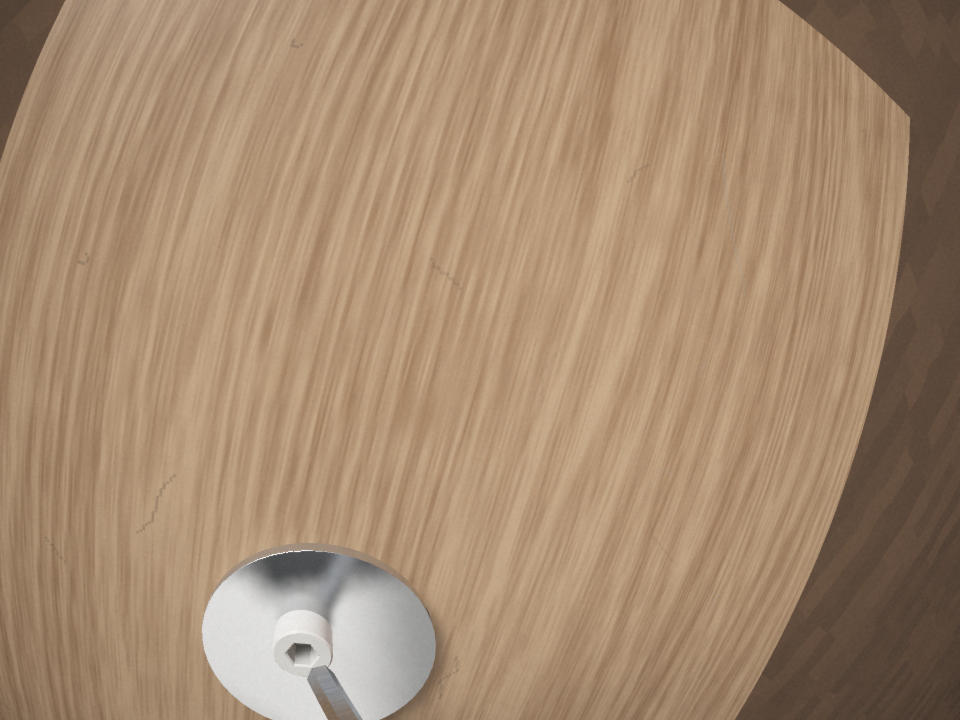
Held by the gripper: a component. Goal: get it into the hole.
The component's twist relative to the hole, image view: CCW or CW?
CCW
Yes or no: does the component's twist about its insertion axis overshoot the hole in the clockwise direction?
No
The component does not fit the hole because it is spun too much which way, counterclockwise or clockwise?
counterclockwise
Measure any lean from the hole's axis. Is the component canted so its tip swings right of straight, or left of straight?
Left
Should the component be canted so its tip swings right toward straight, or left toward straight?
Right
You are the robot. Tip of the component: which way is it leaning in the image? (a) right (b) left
b
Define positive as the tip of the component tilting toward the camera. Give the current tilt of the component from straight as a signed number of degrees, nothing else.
-7
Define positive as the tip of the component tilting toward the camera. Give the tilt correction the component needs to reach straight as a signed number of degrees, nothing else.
7
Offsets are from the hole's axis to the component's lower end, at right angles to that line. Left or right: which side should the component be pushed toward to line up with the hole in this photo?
left
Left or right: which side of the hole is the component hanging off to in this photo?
right
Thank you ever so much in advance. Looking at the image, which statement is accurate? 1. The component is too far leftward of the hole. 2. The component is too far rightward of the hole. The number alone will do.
2
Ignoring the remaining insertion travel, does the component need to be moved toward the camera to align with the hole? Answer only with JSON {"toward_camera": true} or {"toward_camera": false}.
{"toward_camera": true}
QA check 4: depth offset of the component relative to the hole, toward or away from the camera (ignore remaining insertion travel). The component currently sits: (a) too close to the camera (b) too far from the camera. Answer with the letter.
b
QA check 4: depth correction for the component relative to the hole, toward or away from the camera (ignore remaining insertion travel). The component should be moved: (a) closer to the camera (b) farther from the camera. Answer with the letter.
a
